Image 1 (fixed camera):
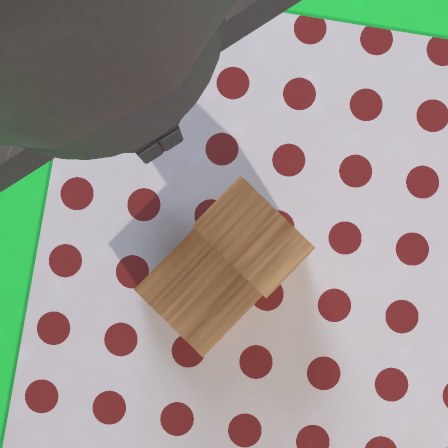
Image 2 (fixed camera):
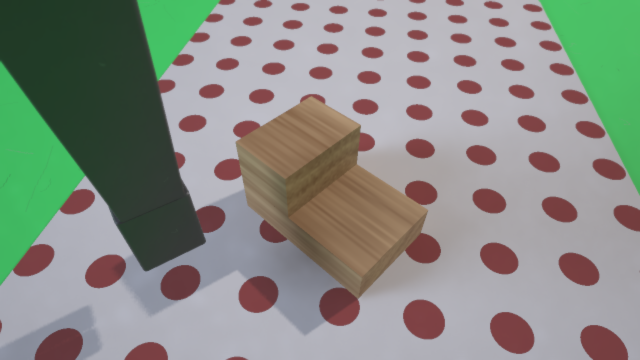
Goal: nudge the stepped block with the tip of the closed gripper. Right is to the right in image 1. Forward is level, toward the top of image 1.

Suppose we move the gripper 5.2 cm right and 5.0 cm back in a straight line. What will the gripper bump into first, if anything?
The stepped block
